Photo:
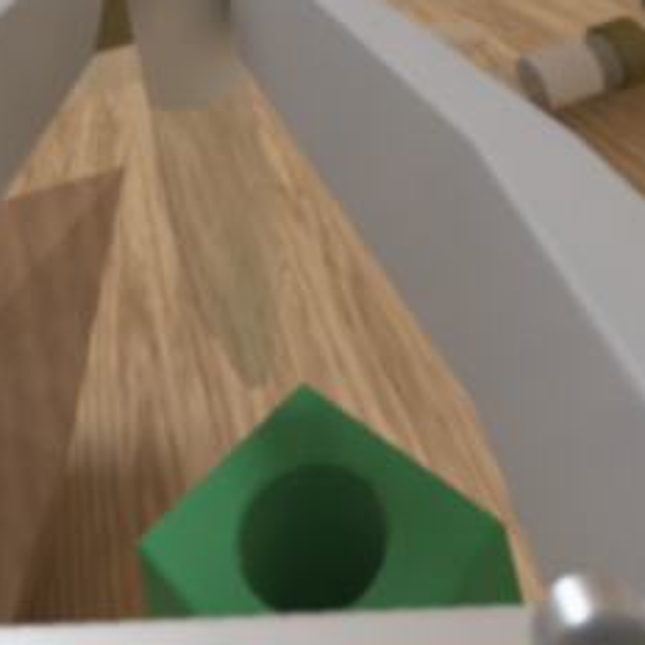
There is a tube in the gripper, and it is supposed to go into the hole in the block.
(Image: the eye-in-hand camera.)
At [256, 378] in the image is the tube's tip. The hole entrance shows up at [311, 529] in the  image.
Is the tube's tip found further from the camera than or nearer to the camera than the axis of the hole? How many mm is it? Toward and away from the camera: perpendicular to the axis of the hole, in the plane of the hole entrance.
20.2 mm further
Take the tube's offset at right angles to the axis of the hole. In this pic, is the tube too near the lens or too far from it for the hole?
Too far
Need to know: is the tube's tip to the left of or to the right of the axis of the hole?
Left
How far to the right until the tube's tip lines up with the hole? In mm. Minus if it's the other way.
3.5
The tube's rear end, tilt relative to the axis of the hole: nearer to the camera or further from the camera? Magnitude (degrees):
1° further
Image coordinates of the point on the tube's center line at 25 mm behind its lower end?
[223, 216]
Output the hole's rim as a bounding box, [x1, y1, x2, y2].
[237, 459, 387, 614]
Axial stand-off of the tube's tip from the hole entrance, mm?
6.1 mm
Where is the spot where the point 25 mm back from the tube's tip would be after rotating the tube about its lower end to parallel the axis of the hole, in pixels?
[223, 218]
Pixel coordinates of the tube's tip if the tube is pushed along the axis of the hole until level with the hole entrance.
[265, 419]
